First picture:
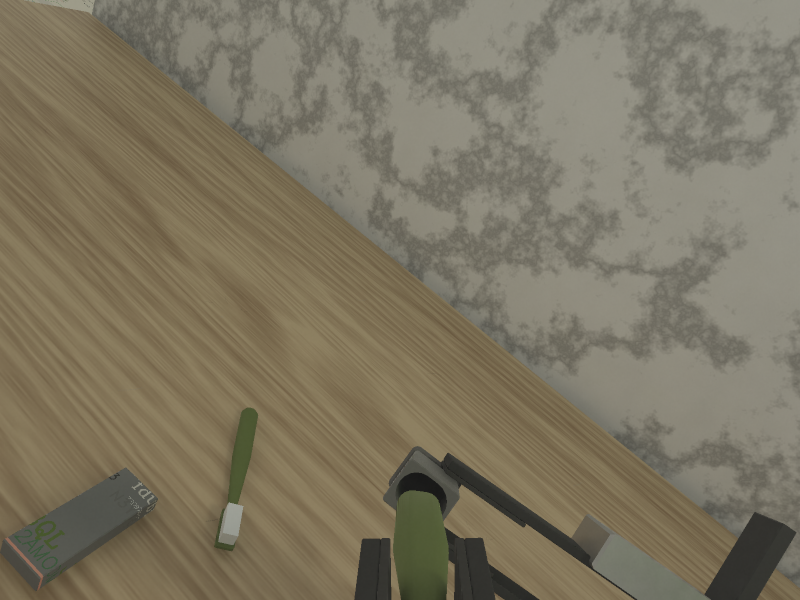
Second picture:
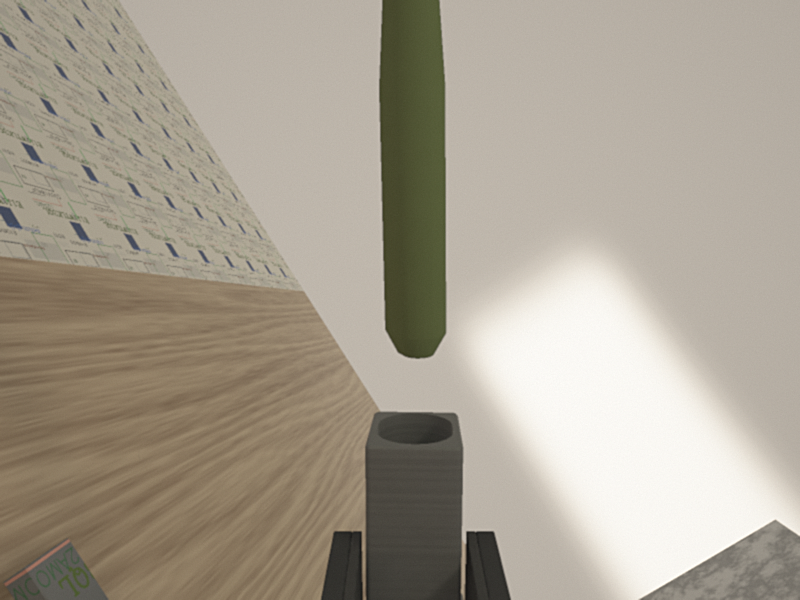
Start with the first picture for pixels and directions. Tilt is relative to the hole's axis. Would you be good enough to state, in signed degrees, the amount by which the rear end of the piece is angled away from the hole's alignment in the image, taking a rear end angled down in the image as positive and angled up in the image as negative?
+4°
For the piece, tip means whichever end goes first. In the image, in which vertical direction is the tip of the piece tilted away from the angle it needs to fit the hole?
Up
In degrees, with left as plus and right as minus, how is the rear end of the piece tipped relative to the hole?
-3°
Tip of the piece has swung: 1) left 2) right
1
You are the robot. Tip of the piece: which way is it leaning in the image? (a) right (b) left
b
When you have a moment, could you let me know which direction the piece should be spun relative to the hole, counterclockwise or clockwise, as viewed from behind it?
Clockwise
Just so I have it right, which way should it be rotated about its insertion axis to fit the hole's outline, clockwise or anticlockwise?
Clockwise
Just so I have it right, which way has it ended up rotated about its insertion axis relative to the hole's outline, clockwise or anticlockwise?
Anticlockwise
